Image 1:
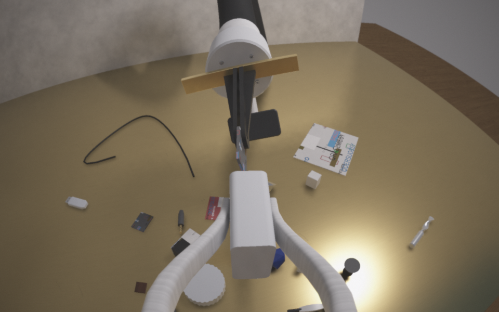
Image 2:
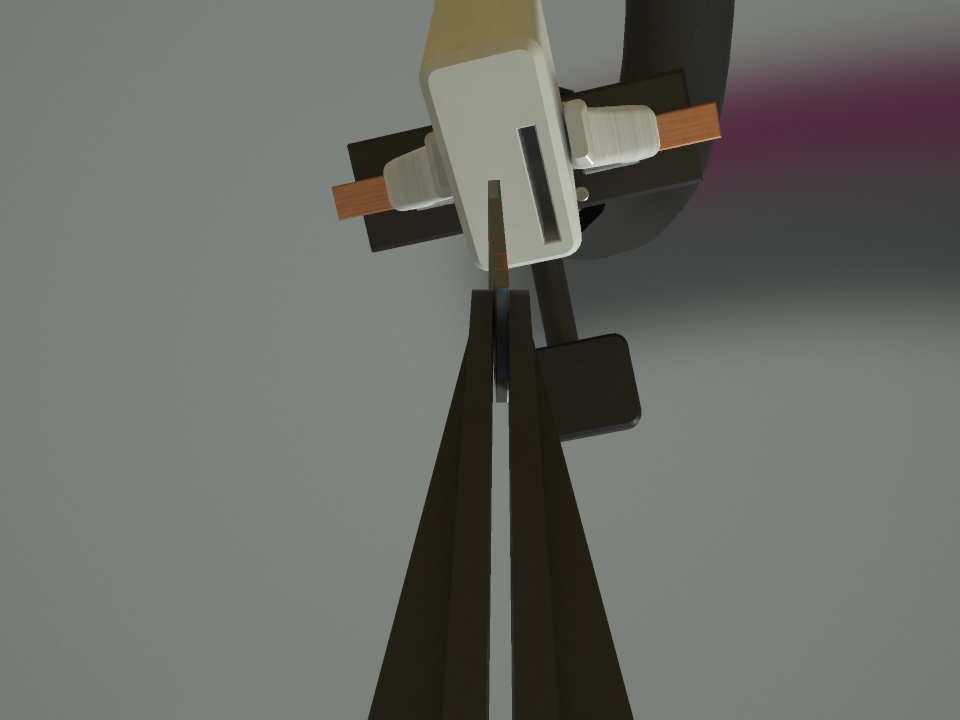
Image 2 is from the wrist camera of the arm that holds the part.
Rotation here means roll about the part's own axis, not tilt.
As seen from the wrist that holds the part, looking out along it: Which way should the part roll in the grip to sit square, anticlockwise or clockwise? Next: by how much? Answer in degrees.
0°
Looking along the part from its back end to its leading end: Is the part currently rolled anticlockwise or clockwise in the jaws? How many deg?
0°
